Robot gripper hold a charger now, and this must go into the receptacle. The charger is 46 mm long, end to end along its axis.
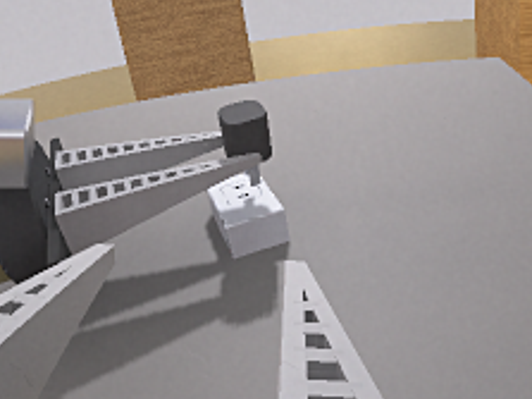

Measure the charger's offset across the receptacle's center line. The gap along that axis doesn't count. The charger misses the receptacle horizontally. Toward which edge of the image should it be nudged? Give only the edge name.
left
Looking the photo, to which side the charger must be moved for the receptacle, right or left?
Left
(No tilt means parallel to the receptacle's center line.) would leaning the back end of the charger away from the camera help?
yes
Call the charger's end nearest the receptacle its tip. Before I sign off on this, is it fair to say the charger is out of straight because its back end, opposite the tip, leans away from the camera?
No
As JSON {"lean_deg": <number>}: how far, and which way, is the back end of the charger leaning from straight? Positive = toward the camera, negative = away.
{"lean_deg": 7}
